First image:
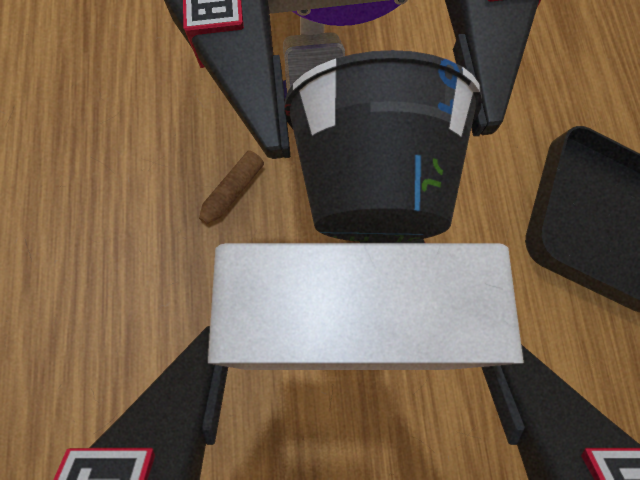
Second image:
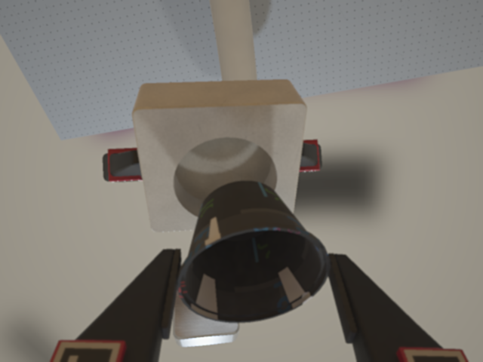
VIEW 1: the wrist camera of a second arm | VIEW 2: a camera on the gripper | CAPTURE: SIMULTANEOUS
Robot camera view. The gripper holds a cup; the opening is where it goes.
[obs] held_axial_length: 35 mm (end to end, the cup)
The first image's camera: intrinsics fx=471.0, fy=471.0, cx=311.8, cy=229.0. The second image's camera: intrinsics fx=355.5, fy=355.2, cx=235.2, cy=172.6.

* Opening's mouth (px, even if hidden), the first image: (358, 269)
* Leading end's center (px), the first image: (381, 227)
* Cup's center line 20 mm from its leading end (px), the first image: (380, 157)
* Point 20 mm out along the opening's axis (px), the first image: (356, 202)
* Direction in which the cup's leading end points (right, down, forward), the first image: [-0.03, 0.97, -0.25]
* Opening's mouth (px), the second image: (226, 183)
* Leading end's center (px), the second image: (240, 212)
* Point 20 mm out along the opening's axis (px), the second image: (230, 213)
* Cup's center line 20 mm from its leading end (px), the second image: (248, 249)
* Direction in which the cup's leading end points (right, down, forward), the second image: [-0.14, -0.61, 0.78]
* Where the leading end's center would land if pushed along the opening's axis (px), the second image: (238, 199)
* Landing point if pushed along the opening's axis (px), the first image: (382, 261)

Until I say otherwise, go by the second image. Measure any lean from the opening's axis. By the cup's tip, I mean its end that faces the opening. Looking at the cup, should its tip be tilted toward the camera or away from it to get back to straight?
away

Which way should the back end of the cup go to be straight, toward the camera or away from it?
Toward the camera, by 4°.

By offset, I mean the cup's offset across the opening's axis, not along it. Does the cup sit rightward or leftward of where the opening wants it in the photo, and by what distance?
Rightward, 4 mm

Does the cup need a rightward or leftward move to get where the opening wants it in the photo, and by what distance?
Leftward, 4 mm

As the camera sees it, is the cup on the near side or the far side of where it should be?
the far side

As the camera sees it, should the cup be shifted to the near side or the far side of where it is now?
the near side

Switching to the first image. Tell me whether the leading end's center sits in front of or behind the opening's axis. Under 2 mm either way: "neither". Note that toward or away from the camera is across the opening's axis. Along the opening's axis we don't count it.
In front

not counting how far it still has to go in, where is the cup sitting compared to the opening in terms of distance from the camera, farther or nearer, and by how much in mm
nearer, 8 mm
